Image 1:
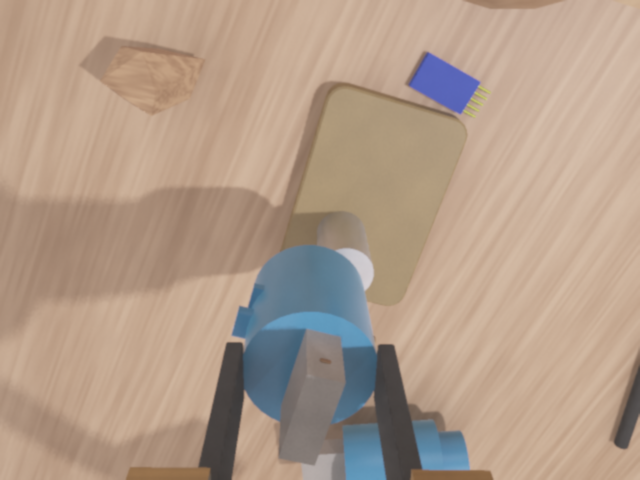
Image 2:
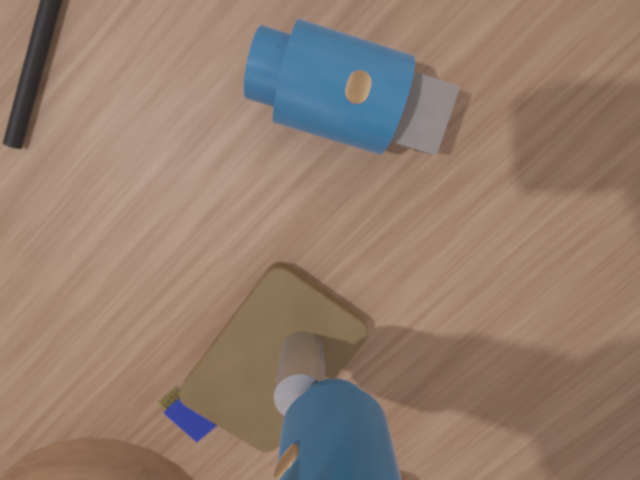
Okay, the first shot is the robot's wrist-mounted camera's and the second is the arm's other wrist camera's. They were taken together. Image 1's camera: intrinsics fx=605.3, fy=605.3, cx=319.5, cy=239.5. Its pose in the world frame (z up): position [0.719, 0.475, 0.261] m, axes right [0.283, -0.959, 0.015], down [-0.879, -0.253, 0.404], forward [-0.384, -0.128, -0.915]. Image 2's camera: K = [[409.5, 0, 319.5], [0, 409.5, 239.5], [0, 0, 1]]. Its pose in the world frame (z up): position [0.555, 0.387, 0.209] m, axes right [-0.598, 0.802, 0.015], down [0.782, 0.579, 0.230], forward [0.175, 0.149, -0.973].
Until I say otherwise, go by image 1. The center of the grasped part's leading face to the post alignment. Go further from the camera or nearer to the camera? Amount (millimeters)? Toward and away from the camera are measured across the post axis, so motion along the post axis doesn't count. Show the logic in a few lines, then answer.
Image 1: leading end at [308, 279], post at [345, 273]
Image 2: leading end at [333, 408], post at [299, 397]
Let g be the gap along the axis, d the offset away from image 1's camera, and s the offset to the right in image 1
s ≈ -12.9 mm
In image 1 it looks 0.3 mm out along the axis: 0.46 g + 0.89 d + 0.06 s = 0.3
In image 2 it looks 3.2 mm out along the axis: 0.56 g - 0.8 d - 0.2 s = 3.2
Solving: g = 1.6 mm, d = 0.4 mm
Final answer: nearer, 0.4 mm
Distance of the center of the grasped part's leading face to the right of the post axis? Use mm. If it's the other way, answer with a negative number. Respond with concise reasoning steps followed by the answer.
Leading end at [308, 279], post at [345, 273]
Gap along the axis ≈ 1.7 mm
Pushed straight on, it lands at [308, 276]
Its miss has a component of 37.5 px to the left
Scale that way ≈ 2.9 px/mm
Offset = 37.5 / 2.9 = 12.9 mm
Final answer: -12.9
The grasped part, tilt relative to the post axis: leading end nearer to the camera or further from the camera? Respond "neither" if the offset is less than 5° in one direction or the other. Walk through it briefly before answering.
Leading end at [308, 279]
50 mm back along its center line: [309, 364]
If it were straight, that would be at [308, 365]
The difference has a component of 1.7 px nearer to the camera
At about 3.12 px/mm, that's 1.7 / 3.12 = 0.5 mm
Its tail end leans asin(0.5 / 50) = 1° that way, so its leading end points further from the camera
Final answer: neither
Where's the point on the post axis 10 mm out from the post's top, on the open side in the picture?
[347, 287]
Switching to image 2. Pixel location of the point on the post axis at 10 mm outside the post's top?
[299, 415]
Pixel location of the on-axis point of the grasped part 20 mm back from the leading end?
[335, 448]
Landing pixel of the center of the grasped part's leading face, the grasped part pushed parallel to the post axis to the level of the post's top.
[333, 405]
